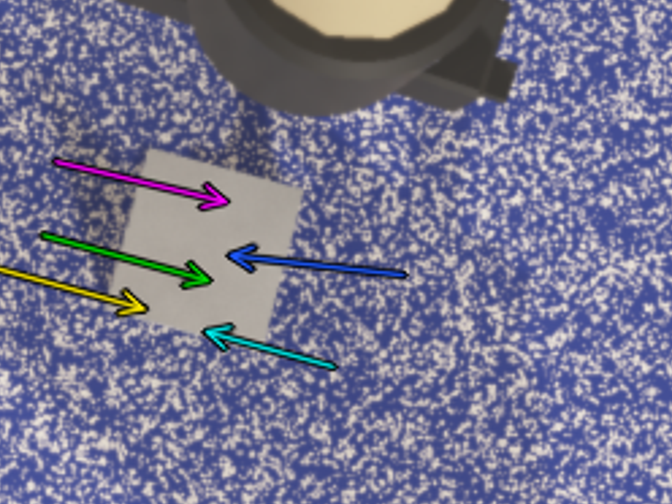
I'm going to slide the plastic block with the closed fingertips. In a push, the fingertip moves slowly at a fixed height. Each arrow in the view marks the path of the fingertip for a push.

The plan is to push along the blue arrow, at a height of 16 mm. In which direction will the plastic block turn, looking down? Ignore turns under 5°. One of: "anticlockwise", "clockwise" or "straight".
straight
